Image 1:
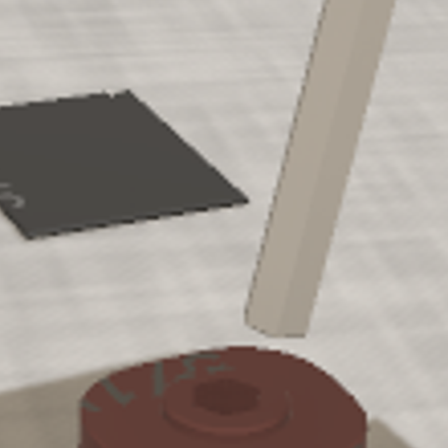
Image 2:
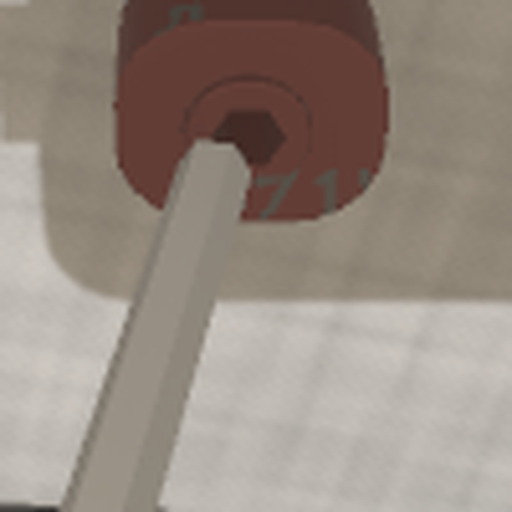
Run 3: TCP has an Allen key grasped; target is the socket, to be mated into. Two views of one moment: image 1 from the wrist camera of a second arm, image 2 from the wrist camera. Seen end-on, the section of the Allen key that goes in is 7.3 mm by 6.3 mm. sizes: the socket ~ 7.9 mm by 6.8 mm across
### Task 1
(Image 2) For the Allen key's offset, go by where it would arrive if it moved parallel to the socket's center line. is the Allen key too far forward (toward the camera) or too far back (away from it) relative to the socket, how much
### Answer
too far forward, 3 mm

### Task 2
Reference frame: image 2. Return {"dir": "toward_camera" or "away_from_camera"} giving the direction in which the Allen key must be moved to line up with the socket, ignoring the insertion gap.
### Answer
{"dir": "away_from_camera"}

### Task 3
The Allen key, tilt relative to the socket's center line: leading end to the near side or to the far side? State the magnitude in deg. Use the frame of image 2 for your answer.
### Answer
1.3° to the far side

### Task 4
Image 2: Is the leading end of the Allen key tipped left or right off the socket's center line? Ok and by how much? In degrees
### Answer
11.3° right

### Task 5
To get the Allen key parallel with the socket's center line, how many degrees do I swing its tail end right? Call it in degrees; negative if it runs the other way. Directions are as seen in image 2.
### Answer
11.3
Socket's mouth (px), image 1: [226, 396]
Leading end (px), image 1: [274, 326]
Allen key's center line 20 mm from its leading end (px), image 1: [321, 144]
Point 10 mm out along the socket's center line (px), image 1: [231, 311]
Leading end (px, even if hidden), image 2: [215, 166]
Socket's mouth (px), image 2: [248, 137]
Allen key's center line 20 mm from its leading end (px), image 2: [175, 294]
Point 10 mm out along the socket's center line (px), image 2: [251, 196]
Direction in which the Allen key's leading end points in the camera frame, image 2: [0.20, -0.46, 0.86]
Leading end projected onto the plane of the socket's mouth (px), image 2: [214, 115]
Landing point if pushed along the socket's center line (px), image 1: [269, 401]

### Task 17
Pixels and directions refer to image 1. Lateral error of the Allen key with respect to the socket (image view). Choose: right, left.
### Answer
Right
